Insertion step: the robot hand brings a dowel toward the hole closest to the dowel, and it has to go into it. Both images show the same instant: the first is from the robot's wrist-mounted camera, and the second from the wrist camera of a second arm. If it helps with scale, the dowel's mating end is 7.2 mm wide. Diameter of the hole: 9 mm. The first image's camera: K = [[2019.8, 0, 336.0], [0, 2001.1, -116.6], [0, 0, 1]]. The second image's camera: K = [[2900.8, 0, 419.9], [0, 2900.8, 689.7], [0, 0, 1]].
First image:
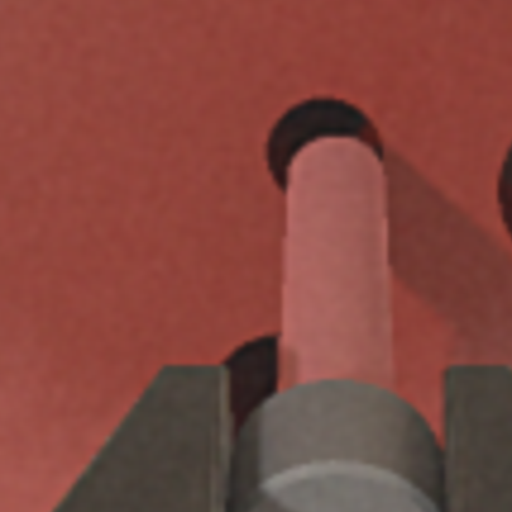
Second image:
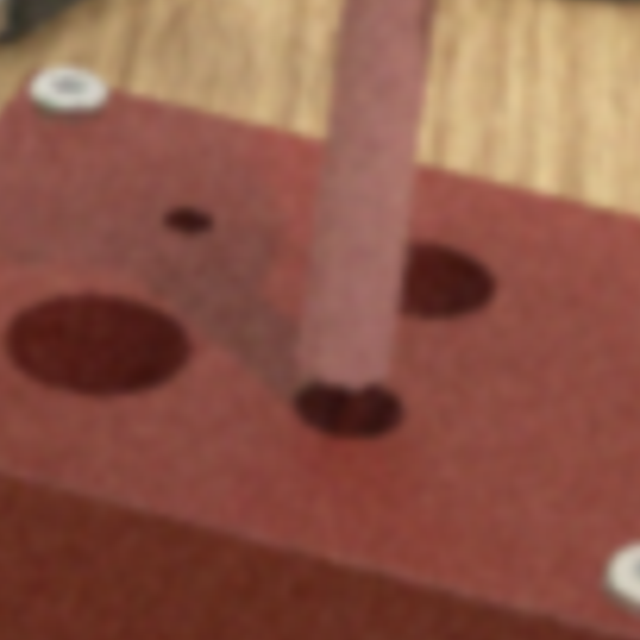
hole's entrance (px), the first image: (324, 152)
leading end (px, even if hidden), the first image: (336, 176)
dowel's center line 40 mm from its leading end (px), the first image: (336, 495)
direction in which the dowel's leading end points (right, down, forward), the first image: [0.00, -0.32, 0.95]
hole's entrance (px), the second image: (349, 407)
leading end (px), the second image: (342, 371)
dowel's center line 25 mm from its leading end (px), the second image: (381, 69)
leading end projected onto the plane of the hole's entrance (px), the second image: (339, 399)
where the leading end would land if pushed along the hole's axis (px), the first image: (336, 165)

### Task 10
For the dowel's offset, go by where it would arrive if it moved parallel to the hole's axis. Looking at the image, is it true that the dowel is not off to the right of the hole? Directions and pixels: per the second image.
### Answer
Yes

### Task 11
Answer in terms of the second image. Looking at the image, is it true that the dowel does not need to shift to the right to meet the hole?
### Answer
No

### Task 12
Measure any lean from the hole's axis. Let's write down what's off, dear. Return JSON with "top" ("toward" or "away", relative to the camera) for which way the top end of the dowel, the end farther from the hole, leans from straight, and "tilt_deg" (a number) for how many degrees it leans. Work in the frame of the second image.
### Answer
{"top": "away", "tilt_deg": 8}

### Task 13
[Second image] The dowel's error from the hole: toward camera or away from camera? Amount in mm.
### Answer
Away from camera, 1.1 mm.

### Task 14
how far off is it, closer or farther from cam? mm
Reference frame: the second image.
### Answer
farther, 1.1 mm

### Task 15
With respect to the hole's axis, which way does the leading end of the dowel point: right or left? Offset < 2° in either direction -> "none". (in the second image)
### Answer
none

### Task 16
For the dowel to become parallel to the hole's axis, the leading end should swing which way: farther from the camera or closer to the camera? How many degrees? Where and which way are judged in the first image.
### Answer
farther, 9°

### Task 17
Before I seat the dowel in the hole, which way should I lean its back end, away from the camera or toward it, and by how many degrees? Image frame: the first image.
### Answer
Toward the camera, by 9 degrees.
